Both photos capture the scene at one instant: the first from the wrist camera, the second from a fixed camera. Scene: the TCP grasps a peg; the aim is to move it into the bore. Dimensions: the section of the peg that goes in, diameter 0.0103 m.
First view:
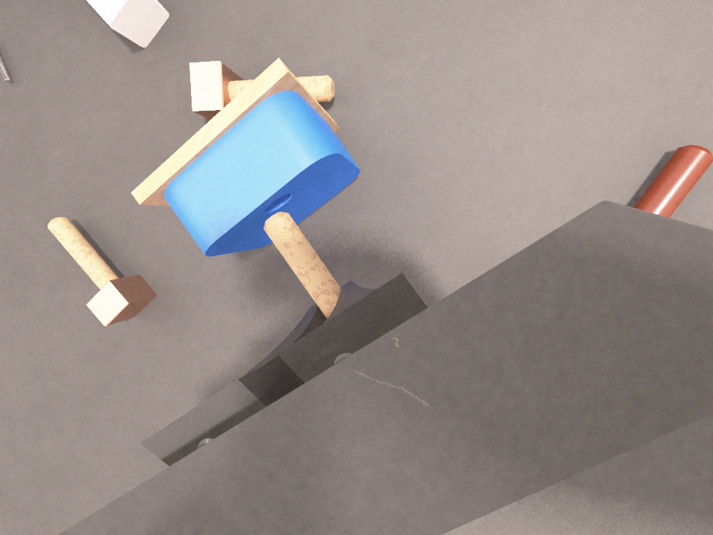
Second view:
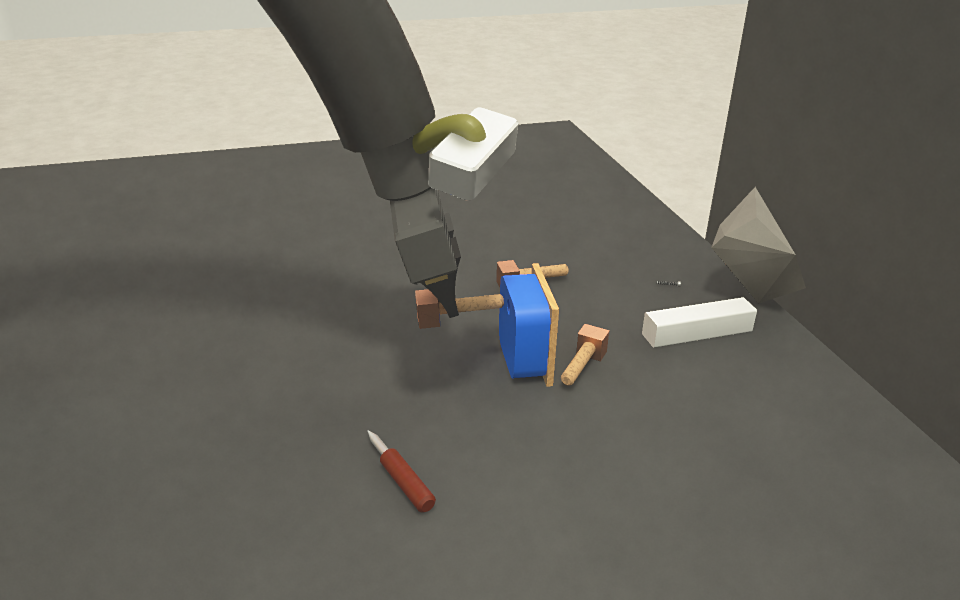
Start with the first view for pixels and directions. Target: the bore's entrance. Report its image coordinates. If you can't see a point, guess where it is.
x=278, y=203
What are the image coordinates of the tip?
x=273, y=217
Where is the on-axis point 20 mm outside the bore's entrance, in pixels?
x=311, y=249
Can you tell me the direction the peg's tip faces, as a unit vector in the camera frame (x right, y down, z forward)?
[-0.56, -0.82, -0.08]
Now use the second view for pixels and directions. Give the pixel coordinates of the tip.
x=503, y=300
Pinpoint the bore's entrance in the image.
x=508, y=306
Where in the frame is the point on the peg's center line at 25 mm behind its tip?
x=469, y=304
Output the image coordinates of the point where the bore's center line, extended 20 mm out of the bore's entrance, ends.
x=481, y=308
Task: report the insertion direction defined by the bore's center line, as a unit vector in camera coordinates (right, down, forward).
[0.99, -0.07, 0.15]
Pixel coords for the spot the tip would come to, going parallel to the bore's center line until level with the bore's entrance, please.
x=507, y=300
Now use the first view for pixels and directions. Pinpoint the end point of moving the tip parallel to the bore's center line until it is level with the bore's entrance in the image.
x=267, y=208
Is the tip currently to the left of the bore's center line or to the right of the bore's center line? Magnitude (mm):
4.3 mm left
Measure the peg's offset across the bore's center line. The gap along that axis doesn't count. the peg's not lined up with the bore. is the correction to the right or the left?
to the right
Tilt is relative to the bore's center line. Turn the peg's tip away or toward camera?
away
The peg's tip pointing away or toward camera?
toward
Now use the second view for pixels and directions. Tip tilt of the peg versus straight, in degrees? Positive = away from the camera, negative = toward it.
-2°
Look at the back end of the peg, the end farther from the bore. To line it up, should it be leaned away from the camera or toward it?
Toward it
